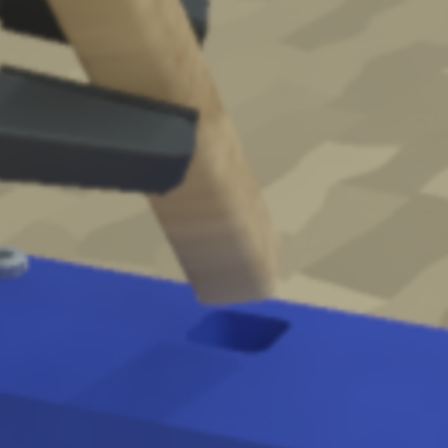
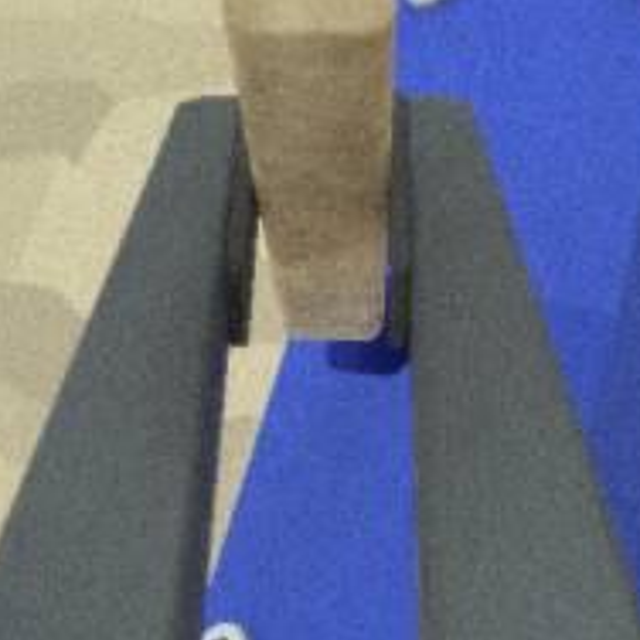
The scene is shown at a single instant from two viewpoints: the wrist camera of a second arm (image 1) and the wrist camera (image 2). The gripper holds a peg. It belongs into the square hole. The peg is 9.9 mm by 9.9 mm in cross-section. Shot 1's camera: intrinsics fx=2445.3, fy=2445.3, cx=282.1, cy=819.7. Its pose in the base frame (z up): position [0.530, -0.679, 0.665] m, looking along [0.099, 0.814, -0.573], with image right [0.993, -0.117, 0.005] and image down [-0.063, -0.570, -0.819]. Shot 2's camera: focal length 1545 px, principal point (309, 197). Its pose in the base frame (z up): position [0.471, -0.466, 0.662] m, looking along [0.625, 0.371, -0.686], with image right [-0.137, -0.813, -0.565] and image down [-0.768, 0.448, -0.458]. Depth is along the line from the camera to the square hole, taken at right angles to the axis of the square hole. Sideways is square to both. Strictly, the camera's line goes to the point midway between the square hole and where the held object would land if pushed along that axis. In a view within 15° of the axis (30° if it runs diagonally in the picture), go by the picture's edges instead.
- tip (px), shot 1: (238, 267)
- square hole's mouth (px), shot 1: (237, 331)
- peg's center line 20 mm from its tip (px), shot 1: (189, 161)
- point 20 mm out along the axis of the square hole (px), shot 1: (237, 167)
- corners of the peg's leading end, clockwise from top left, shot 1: (201, 236), (282, 228), (276, 299), (194, 307)
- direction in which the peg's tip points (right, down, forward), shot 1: [0.25, 0.38, 0.89]
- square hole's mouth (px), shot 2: (375, 324)
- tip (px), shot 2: (332, 290)
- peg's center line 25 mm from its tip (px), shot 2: (326, 202)
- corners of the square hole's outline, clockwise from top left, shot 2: (348, 274), (433, 277), (404, 377), (319, 370)
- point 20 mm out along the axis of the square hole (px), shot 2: (259, 237)
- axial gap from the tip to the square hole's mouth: 8 mm
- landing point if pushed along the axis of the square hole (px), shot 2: (376, 323)
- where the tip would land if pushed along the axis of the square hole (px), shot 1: (238, 331)
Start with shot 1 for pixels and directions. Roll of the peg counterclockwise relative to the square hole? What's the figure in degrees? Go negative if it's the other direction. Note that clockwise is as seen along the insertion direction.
15.2
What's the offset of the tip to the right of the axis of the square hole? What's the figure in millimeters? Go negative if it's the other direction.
0
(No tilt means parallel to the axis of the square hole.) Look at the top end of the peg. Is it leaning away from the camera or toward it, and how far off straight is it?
Toward the camera, 31.6 degrees
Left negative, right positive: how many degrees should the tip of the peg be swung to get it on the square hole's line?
-15.5°
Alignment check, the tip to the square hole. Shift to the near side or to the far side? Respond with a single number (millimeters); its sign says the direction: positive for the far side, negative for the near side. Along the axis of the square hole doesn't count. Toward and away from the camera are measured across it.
0
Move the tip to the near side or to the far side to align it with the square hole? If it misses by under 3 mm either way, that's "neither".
neither
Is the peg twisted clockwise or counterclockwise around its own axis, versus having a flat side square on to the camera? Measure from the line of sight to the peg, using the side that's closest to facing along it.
clockwise
